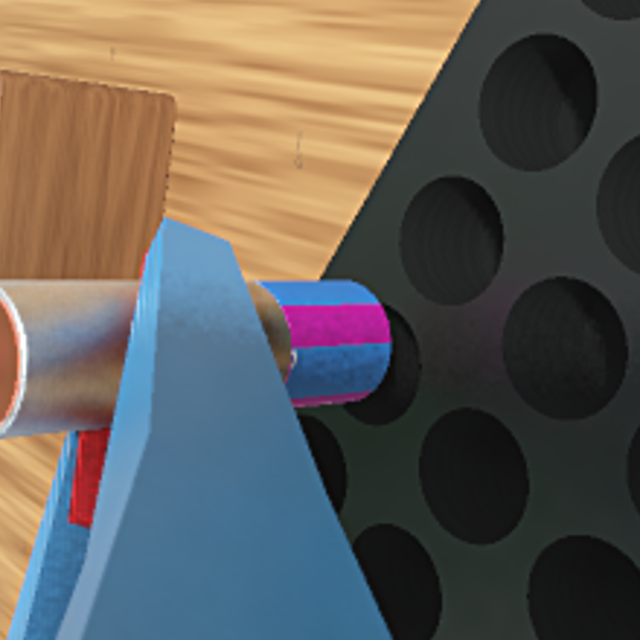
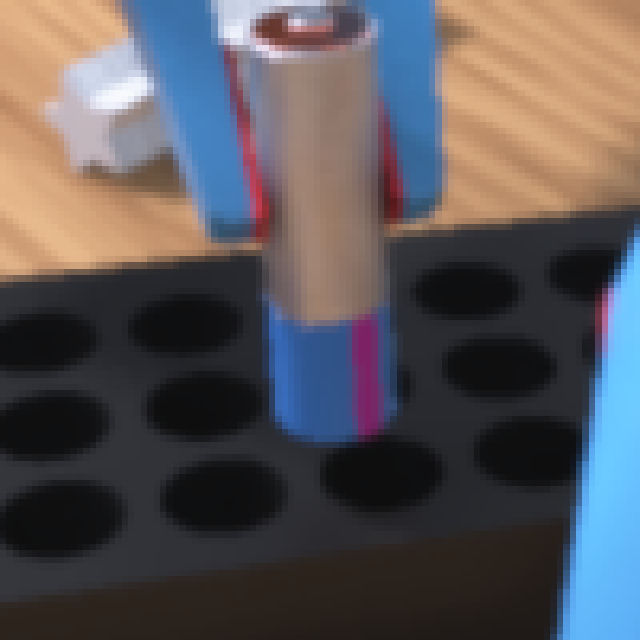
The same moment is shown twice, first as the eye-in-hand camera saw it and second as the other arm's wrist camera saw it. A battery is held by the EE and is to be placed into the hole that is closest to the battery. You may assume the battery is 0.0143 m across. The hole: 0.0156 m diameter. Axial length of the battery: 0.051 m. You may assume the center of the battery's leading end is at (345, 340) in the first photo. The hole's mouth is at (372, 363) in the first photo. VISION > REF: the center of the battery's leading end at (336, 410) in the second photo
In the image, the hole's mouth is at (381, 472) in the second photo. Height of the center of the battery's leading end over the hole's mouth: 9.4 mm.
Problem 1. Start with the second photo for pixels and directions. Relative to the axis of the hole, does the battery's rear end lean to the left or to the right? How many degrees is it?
Left, 1 deg
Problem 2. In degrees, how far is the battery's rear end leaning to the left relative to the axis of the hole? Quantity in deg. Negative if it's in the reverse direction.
1
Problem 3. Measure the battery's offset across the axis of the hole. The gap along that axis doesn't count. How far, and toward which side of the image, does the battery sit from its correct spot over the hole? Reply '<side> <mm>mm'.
left 5.2mm
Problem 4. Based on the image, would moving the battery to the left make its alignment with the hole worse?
Yes
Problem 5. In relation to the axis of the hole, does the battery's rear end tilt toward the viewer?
No
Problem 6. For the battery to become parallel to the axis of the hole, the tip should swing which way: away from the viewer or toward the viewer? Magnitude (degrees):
Away, 2 deg
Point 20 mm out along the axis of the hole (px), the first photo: (255, 368)
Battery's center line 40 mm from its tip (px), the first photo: (69, 355)
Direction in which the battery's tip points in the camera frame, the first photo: [0.75, 0.04, 0.66]
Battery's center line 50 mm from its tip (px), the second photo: (310, 26)
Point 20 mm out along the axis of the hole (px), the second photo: (377, 338)
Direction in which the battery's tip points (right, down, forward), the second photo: [-0.01, 0.84, 0.54]
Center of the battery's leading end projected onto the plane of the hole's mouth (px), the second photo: (339, 472)
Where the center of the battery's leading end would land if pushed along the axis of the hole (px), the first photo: (398, 339)
